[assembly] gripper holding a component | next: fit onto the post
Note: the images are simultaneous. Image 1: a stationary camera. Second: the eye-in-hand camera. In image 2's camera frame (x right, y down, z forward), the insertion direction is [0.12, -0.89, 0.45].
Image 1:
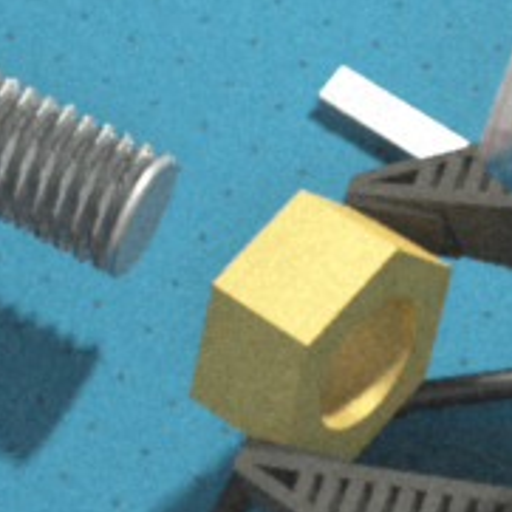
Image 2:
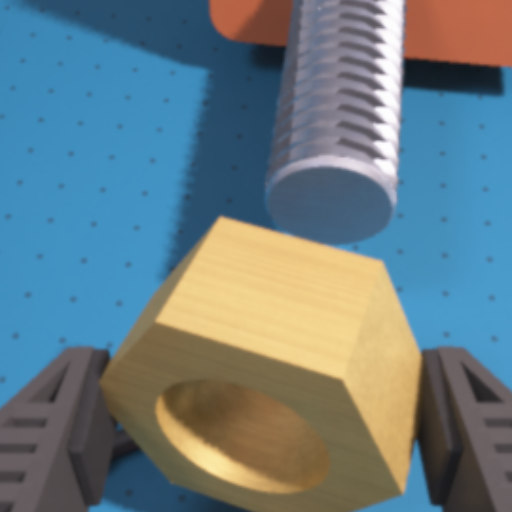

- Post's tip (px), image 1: [146, 218]
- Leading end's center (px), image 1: [274, 301]
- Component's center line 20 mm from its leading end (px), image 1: [367, 361]
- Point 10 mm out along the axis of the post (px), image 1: [197, 244]
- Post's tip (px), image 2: [329, 208]
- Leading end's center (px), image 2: [287, 333]
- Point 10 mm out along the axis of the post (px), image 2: [324, 256]
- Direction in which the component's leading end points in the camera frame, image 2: [0.32, -0.71, 0.62]
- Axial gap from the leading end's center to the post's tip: 27.0 mm
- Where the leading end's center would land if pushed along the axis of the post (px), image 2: [304, 193]
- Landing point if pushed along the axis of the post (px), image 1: [133, 230]
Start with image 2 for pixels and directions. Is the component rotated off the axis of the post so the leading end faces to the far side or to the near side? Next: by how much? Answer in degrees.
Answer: Far side, 14 degrees
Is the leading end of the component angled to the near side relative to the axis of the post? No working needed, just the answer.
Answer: No
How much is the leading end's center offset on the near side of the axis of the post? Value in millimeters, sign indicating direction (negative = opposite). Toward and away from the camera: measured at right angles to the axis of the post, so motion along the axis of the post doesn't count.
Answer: 3.5
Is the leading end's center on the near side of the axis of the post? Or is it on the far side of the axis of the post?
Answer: Near side
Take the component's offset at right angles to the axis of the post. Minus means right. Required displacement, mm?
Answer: -4.5 mm
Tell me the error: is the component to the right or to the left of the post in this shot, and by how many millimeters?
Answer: To the left, 4.5 millimeters
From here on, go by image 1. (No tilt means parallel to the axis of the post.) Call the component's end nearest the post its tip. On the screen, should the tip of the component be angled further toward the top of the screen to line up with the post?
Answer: No
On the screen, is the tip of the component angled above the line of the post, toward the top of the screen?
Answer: Yes
